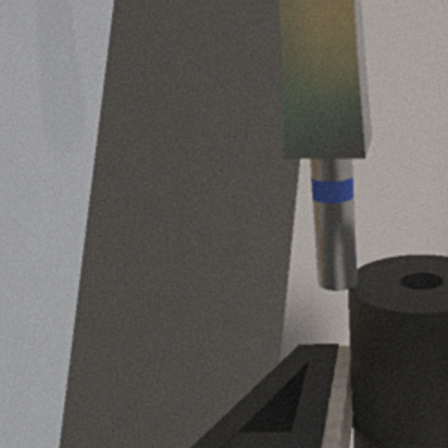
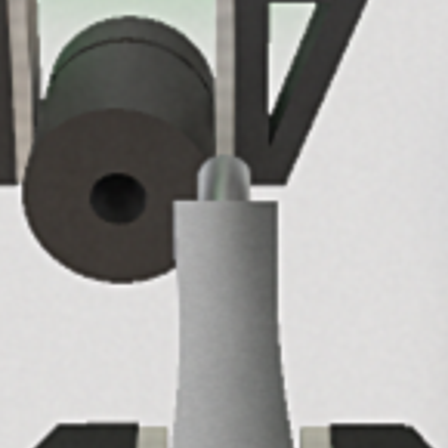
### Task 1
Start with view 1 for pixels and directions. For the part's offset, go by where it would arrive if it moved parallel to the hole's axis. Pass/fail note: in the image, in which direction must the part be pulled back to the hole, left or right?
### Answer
Right
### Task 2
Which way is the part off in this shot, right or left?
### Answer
It's off to the left.
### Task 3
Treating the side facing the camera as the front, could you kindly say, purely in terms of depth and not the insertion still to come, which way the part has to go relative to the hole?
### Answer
Toward the back
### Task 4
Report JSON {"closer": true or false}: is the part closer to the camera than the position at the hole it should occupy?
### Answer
{"closer": true}
